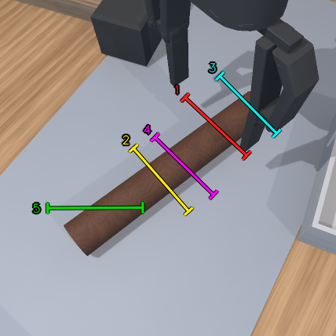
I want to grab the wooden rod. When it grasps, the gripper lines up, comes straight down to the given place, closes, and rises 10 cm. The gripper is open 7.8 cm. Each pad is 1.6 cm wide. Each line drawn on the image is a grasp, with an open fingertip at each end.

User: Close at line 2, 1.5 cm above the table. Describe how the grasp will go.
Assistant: It's held firmly, and lifts cleanly.
